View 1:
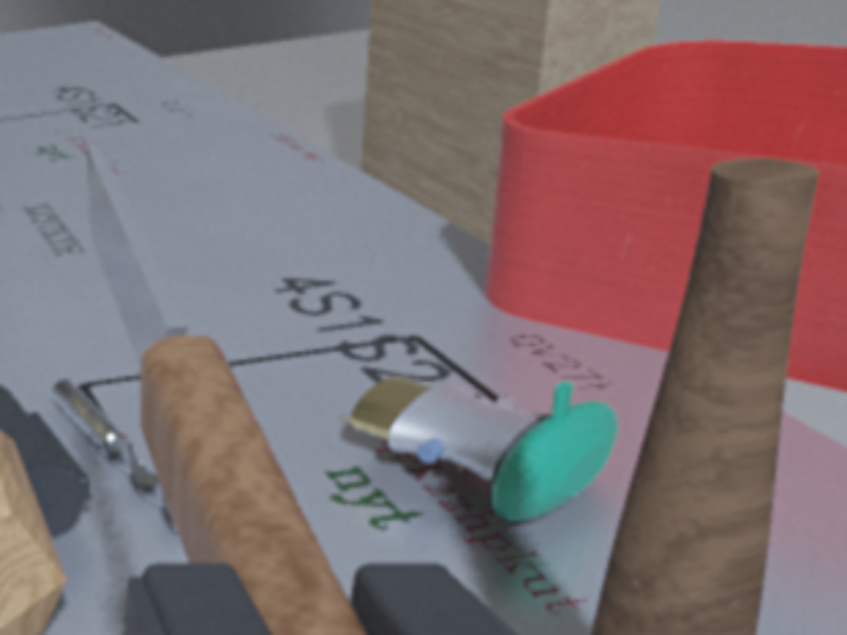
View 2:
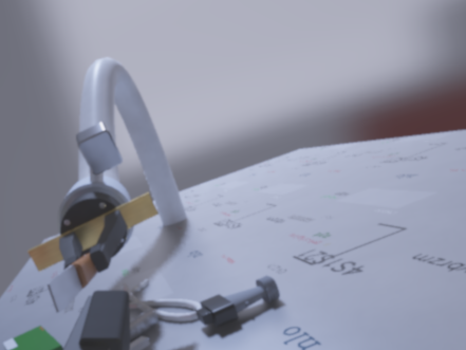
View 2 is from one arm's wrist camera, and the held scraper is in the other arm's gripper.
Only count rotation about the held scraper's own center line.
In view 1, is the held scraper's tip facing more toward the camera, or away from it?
Away
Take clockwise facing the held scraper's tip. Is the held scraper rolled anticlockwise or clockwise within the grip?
Clockwise
